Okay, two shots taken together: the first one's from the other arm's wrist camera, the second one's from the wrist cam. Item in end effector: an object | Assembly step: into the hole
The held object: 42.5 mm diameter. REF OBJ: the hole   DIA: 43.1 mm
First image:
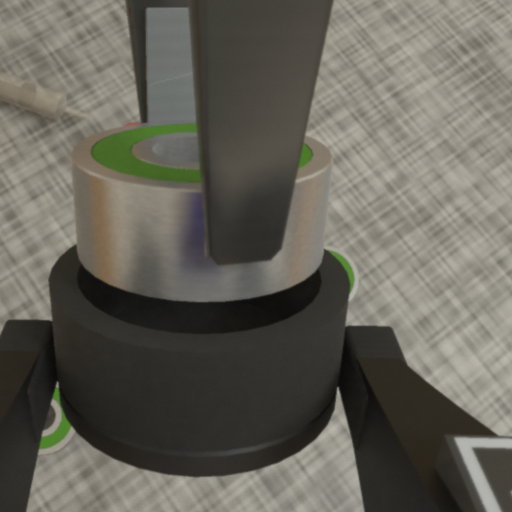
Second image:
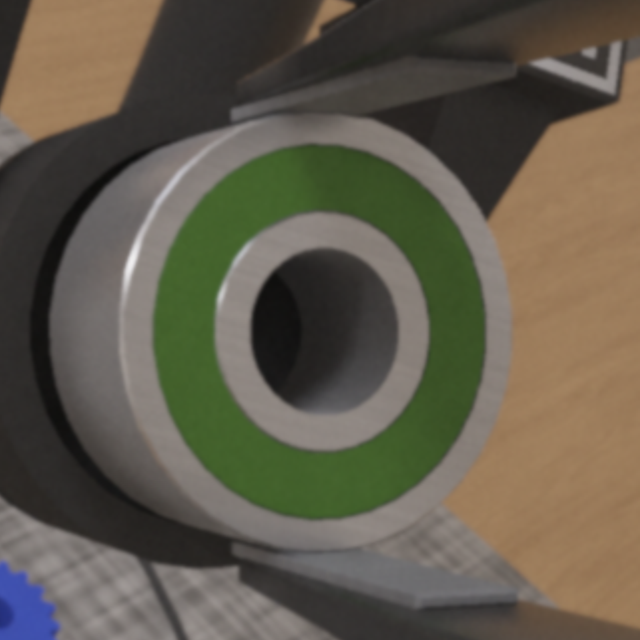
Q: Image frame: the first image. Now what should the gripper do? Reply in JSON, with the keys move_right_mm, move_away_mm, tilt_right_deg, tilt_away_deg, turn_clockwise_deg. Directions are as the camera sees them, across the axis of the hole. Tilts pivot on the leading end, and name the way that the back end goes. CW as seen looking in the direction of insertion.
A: {"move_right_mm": -0.1, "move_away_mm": -0.1, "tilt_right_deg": 0, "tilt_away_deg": 0, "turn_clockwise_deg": 0}
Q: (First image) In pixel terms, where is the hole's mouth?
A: (198, 270)
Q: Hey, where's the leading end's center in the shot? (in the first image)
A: (199, 243)
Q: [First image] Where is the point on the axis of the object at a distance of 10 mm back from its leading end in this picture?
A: (200, 189)
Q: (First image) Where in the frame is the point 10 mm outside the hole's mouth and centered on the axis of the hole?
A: (199, 218)
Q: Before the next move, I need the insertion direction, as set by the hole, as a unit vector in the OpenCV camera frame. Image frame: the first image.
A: [0.00, 0.91, 0.42]
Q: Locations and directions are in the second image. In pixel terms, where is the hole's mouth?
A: (212, 330)
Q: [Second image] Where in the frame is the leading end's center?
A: (235, 331)
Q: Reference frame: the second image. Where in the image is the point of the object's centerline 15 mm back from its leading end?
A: (313, 331)
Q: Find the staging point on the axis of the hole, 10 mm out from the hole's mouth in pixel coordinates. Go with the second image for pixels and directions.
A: (259, 330)
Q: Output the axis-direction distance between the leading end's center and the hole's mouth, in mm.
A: 5.2 mm
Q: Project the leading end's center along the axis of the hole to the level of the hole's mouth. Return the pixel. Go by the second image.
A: (211, 331)
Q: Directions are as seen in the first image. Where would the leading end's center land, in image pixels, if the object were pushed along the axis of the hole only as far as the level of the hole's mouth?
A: (199, 270)
